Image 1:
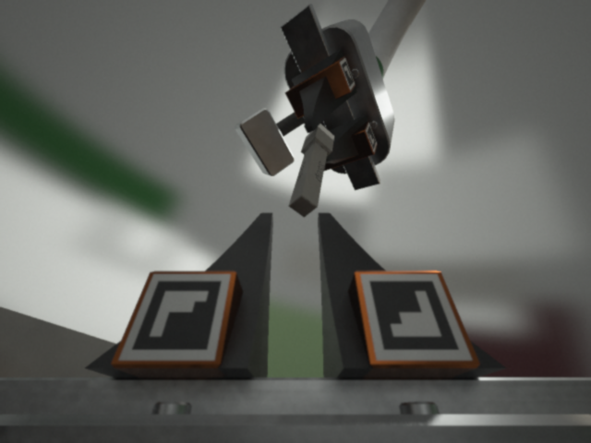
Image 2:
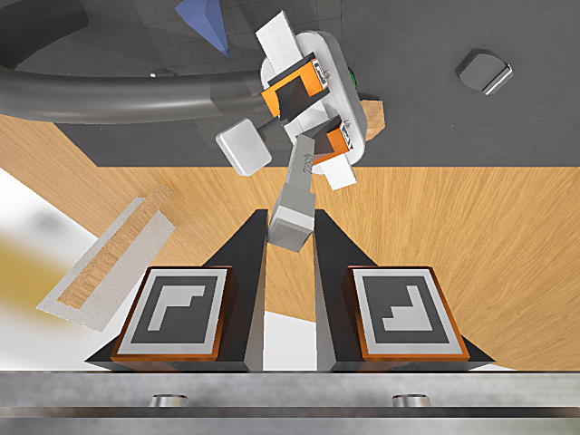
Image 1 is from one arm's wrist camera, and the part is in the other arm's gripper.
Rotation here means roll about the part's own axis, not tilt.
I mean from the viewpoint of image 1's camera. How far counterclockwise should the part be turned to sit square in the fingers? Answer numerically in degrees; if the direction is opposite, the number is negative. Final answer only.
-21

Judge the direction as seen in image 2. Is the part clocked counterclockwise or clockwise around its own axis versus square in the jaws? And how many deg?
21° clockwise

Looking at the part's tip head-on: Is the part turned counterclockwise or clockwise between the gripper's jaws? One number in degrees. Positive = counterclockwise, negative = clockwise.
21
